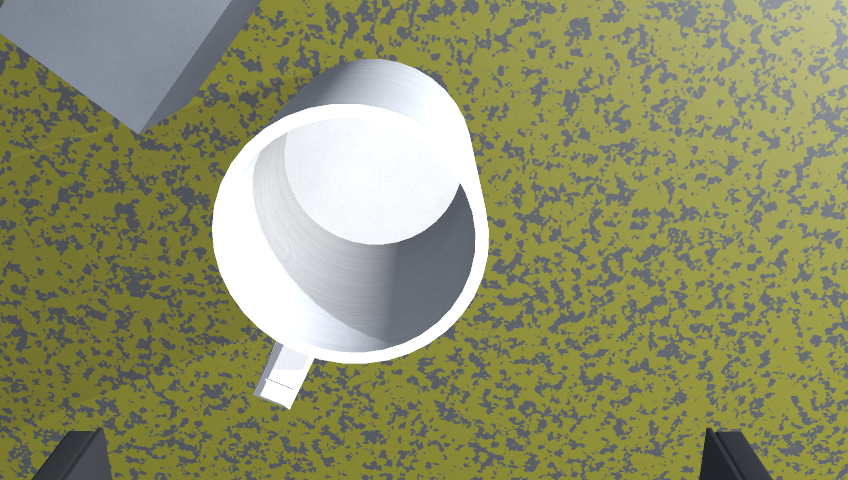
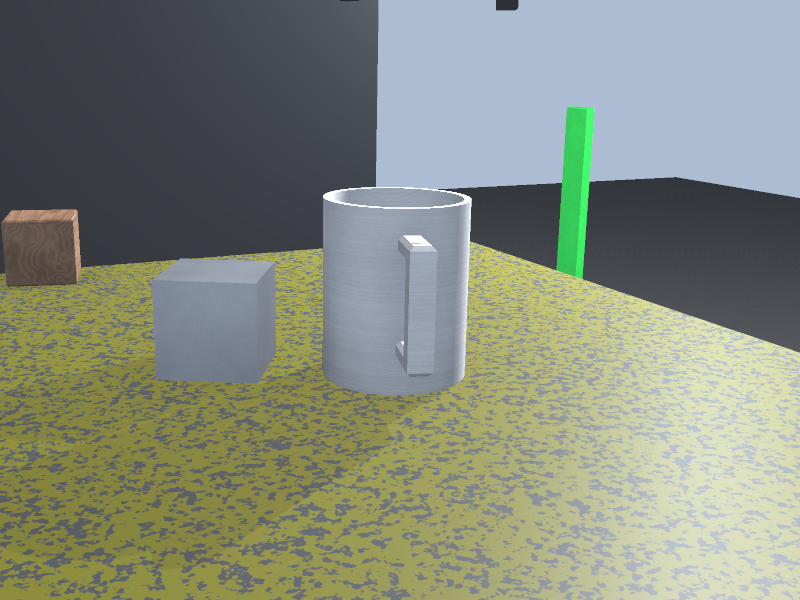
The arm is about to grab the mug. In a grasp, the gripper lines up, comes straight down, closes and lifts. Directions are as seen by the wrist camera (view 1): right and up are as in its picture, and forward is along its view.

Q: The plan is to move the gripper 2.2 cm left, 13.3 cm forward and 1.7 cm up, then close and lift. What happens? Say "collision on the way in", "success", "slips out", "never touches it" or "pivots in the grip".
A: success

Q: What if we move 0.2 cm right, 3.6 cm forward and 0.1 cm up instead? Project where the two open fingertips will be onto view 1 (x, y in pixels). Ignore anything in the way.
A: (193, 400) and (646, 400)
